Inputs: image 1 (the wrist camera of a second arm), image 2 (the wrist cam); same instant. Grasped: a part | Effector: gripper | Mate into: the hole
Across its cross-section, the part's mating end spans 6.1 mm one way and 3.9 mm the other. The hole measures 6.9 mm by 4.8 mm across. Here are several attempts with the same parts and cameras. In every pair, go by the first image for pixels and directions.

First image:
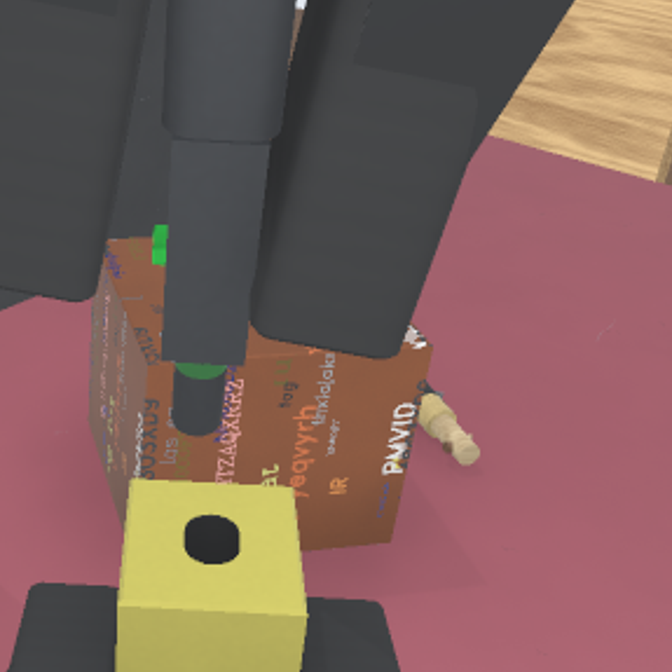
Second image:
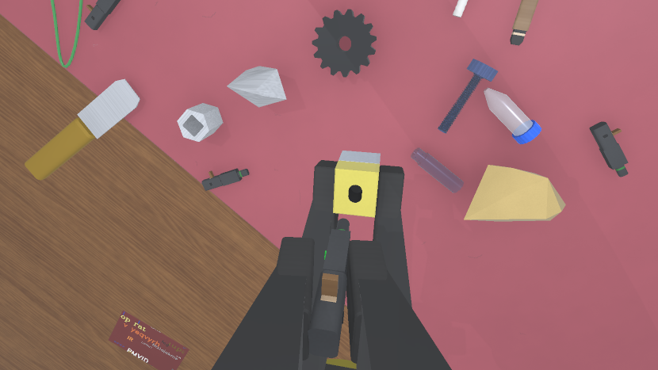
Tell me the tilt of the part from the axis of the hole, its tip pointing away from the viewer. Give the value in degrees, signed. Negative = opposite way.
10

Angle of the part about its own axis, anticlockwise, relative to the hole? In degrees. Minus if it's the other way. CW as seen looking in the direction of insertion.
-1
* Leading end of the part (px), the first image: [196, 411]

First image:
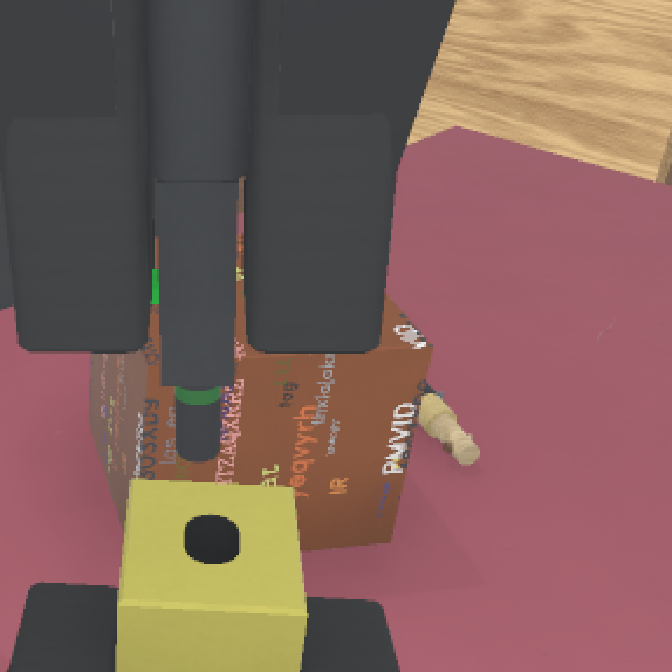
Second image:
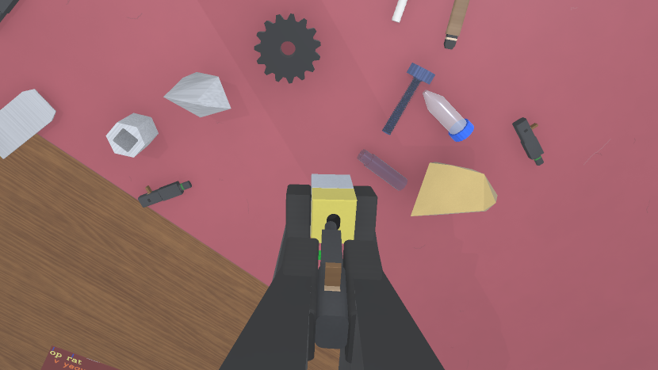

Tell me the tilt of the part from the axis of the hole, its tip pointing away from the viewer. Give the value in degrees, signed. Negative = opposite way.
1

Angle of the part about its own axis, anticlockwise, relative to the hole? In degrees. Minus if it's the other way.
0
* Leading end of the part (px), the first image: [198, 443]

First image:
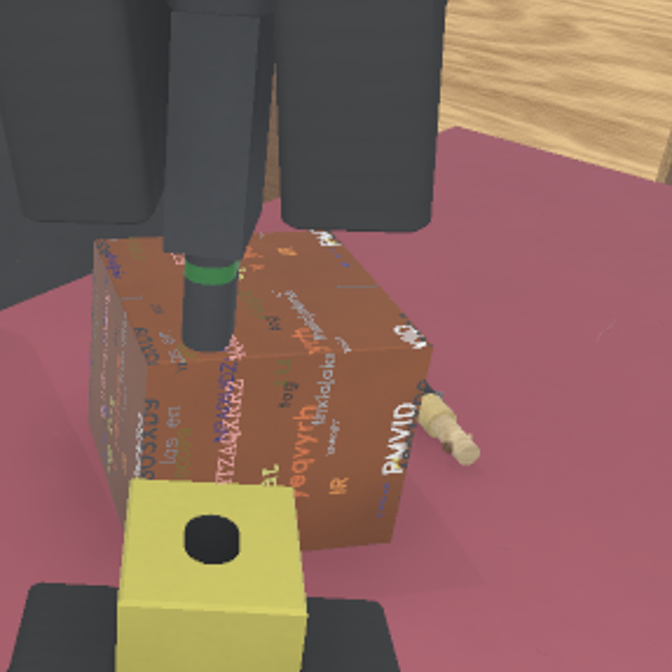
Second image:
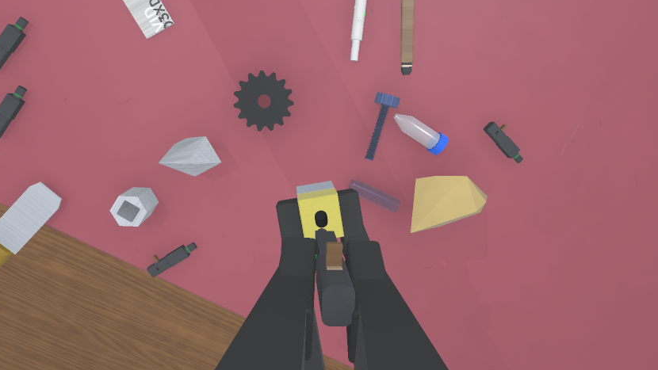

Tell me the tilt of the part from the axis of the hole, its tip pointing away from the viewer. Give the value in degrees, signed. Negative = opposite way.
-1

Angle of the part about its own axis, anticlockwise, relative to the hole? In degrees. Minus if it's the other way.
-11
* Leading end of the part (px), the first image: [207, 335]
